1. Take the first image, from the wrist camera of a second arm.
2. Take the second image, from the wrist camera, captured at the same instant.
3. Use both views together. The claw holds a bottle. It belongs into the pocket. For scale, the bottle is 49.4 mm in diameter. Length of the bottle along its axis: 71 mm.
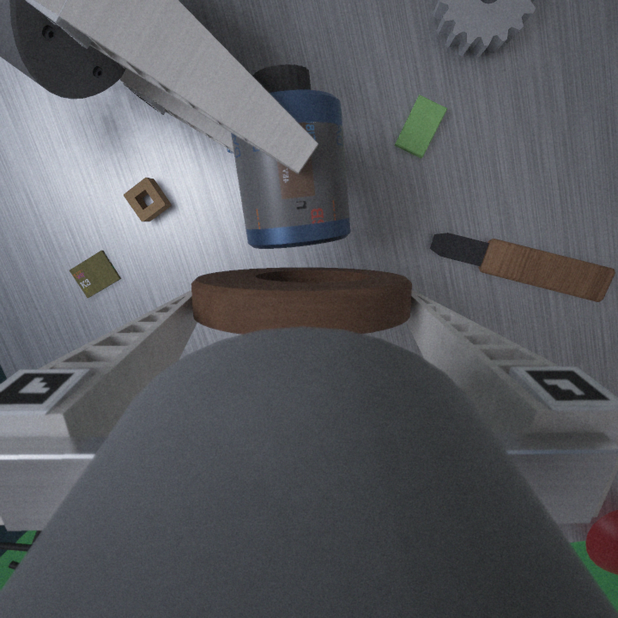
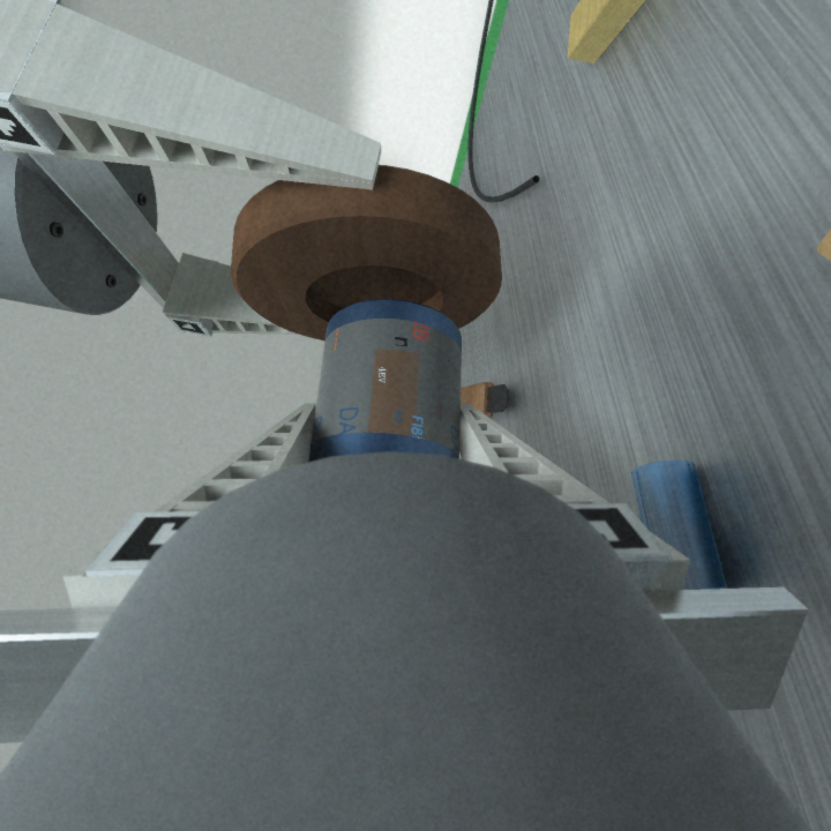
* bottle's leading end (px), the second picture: [394, 334]
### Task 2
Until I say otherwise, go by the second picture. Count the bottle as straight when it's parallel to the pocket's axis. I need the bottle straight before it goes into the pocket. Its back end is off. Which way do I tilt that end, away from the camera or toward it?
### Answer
Away from the camera.
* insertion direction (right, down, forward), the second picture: [-0.02, -0.97, 0.25]
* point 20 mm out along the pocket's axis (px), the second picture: [375, 351]
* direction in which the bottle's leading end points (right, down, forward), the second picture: [0.06, -0.93, 0.36]
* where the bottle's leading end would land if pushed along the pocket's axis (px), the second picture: [394, 295]
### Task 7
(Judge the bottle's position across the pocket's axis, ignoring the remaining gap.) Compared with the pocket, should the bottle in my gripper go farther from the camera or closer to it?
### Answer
It should go farther from the camera.
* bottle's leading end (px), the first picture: [299, 241]
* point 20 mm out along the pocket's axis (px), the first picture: [312, 232]
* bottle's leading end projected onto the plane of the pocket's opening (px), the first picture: [299, 273]
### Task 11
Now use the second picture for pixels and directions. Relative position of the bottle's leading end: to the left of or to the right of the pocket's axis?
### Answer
right
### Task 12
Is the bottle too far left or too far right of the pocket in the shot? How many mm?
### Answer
Right, 7.4 mm
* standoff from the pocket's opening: 15.8 mm
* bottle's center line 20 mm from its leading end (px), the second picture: [390, 383]
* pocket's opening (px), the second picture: [375, 302]
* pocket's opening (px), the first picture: [312, 275]
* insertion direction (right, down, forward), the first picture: [0.00, 0.98, 0.20]
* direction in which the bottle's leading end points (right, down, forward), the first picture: [0.11, 0.95, 0.28]
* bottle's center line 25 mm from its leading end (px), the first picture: [293, 187]
